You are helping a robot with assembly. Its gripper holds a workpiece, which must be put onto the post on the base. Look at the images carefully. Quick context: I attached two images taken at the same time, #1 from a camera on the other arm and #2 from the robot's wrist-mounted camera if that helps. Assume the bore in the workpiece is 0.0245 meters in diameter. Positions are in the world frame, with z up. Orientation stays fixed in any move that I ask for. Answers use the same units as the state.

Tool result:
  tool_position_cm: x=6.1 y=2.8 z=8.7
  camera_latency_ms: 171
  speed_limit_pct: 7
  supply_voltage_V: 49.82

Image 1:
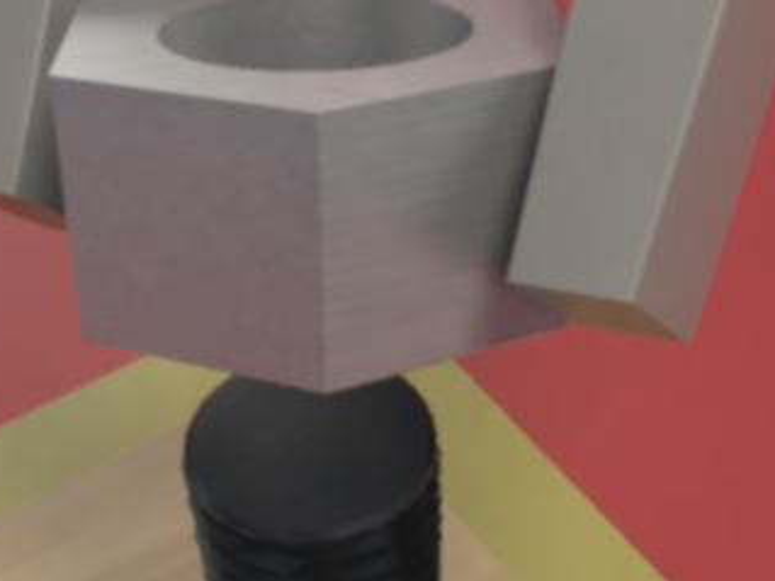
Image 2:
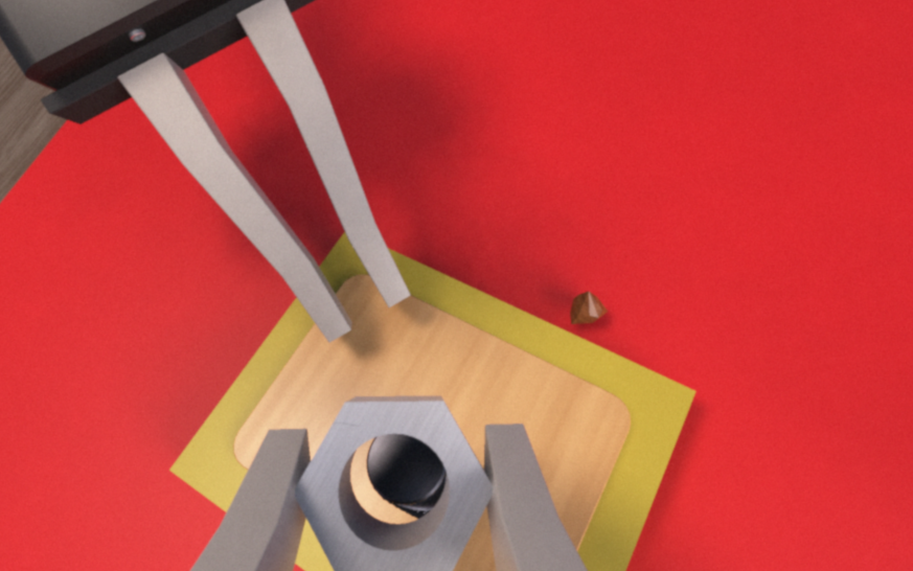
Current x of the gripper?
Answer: 6.1 cm
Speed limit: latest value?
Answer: 7%
